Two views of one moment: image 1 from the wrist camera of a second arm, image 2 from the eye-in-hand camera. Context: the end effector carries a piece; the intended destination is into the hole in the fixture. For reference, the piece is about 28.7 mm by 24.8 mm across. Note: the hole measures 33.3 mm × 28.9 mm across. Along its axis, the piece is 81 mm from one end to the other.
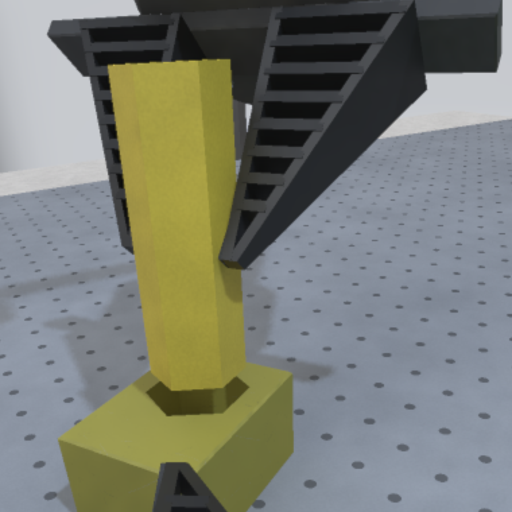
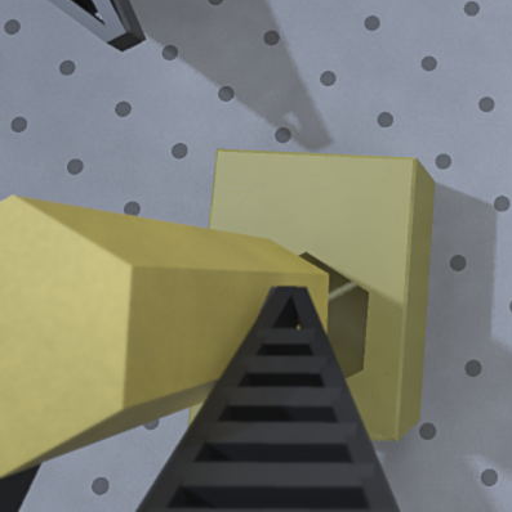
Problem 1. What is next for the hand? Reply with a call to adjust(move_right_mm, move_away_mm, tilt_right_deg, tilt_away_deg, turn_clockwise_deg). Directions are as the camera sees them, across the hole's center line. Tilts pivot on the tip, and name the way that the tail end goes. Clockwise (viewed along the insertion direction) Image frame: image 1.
adjust(-0.9, 5.6, -1, -2, 2)
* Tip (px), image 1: [198, 369]
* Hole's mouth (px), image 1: [197, 389]
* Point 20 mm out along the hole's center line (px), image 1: [191, 332]
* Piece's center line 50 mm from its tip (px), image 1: [182, 197]
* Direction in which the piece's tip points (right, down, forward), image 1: [0.04, 0.87, 0.49]
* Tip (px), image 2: [266, 308]
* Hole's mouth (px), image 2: [299, 327]
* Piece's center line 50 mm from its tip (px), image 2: [148, 320]
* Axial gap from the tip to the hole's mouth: 10 mm
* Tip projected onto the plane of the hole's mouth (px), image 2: [282, 309]
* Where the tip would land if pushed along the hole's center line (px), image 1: [201, 398]

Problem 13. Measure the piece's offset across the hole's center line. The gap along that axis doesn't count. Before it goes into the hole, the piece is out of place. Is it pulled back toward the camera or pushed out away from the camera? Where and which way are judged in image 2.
Pushed out
